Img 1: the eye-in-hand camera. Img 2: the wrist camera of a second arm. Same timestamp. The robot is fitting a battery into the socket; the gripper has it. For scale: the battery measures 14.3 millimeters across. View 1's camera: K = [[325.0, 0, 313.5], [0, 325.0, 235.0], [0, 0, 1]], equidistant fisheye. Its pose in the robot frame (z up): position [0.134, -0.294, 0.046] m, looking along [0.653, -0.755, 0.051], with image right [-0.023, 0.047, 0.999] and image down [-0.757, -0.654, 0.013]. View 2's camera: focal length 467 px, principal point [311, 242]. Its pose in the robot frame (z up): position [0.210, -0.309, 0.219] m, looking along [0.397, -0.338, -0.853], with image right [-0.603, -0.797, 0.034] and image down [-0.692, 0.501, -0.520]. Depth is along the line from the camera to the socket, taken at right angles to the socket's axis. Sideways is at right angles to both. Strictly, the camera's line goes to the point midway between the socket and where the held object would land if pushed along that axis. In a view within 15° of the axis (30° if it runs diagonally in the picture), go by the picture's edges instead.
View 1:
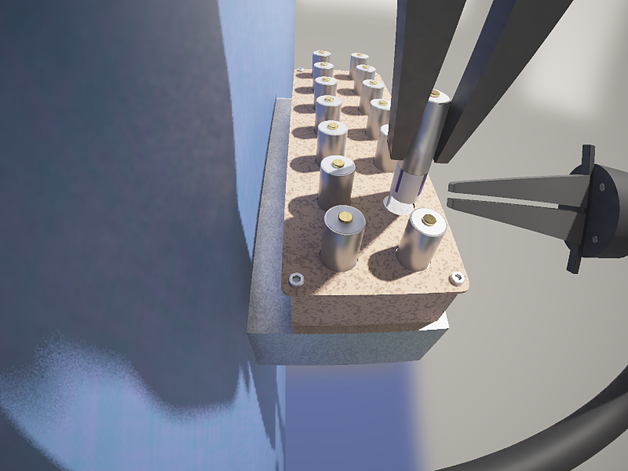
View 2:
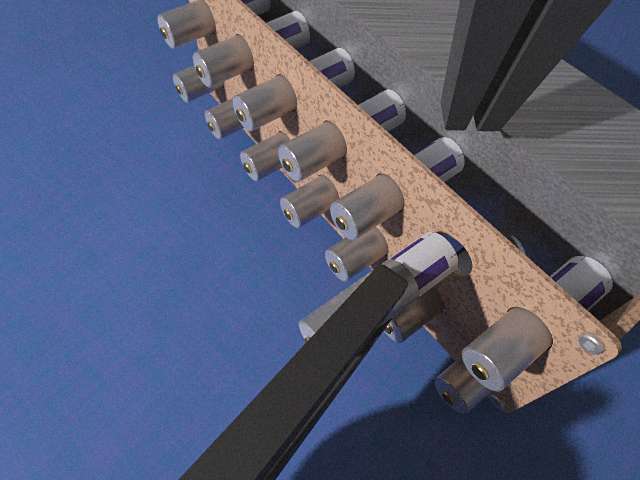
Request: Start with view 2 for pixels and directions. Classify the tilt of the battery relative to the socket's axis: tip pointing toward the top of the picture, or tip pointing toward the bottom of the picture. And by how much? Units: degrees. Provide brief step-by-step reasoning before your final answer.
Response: Tip at [440, 251]
10 mm back along its center line: [417, 267]
If it were straight, that would be at [417, 267]
The difference has a component of 0.0 px toward the top of the picture
At about 3.34 px/mm, that's 0.0 / 3.34 = 0.0 mm
Its rear end leans asin(0.0 / 10) = 0° that way
So: 0°

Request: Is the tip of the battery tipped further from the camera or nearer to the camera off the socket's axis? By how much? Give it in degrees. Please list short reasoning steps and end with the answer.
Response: If it were straight, the battery would be seen about 58° from end-on
It's seen about 58° from end-on
Its rear end leans 58 - 58 = 0°
So: 0°

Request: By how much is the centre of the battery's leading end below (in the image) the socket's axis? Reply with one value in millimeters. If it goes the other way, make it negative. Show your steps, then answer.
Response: Tip at [440, 251], socket at [453, 255]
Gap along the axis ≈ 3.5 mm
Pushed straight in, it lands at [448, 245]
Its miss has a component of 10.6 px toward the top of the picture
Scale that way ≈ 3.24 px/mm
Offset = 10.6 / 3.24 = 3.3 mm
So: -3.3

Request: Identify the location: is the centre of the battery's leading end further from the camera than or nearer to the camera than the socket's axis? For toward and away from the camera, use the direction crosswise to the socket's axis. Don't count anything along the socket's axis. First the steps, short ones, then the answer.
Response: View 2: tip at [440, 251], socket at [453, 255]
View 1: tip at [404, 193], socket at [399, 203]
Let g be the gap along the axis, d the offset away from view 2's camera, and s the offset downward in view 2
s ≈ -3.3 mm
In view 2 it looks 2.1 mm out along the axis: 0.84 g + 0.54 d + 0.01 s = 2.1
In view 1 it looks 1.1 mm across the axis (right is positive): -0.98 d + 0.18 s = 1.1
Solving: g = 3.7 mm, d = -1.7 mm
So: nearer
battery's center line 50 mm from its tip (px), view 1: [433, 94]
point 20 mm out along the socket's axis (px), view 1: [409, 168]
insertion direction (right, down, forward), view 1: [-0.05, 0.65, 0.76]
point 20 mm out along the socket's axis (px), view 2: [406, 289]
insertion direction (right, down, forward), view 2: [0.80, -0.50, 0.34]
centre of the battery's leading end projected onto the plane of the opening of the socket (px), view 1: [402, 199]
